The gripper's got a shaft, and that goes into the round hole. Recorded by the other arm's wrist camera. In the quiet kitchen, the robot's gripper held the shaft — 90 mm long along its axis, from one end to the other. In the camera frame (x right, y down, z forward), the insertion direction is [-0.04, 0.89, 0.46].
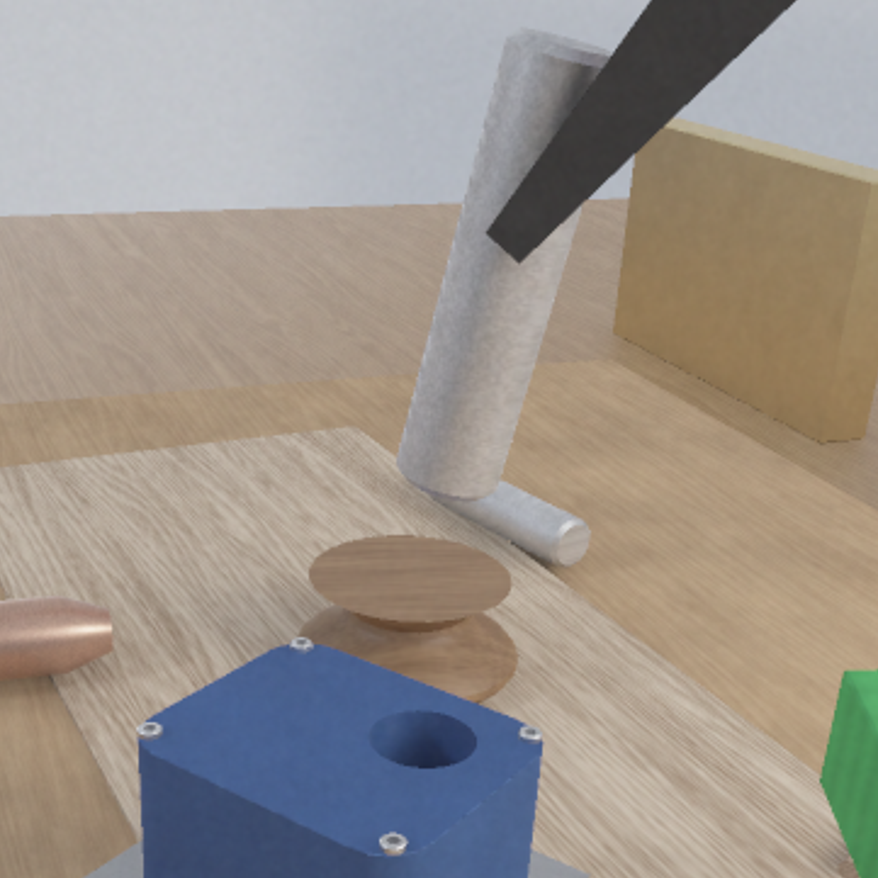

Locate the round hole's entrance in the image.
[422, 738]
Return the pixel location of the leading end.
[444, 481]
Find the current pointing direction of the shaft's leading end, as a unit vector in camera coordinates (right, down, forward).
[-0.23, 0.85, 0.48]
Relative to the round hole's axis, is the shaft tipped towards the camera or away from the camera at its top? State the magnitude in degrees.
towards, 1 deg
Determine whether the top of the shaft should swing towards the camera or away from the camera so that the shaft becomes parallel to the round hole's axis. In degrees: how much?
away, 1 deg
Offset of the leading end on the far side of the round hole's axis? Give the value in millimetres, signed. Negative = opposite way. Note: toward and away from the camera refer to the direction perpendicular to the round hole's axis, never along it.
11.1
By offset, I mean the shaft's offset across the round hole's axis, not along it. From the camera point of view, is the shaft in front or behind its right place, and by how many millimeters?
Behind, 11.1 mm
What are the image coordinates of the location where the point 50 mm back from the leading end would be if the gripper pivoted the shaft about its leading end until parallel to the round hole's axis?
[460, 246]
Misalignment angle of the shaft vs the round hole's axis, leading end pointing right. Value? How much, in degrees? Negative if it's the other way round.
-11
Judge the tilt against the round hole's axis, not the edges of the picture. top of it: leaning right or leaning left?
right
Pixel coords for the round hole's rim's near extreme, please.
[420, 768]
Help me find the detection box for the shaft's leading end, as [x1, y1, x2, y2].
[402, 462, 486, 501]
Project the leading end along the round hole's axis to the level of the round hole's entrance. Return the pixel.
[428, 714]
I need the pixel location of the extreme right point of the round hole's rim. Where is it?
[477, 742]
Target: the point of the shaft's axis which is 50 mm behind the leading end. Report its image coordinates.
[508, 255]
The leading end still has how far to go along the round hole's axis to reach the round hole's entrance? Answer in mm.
58.3 mm
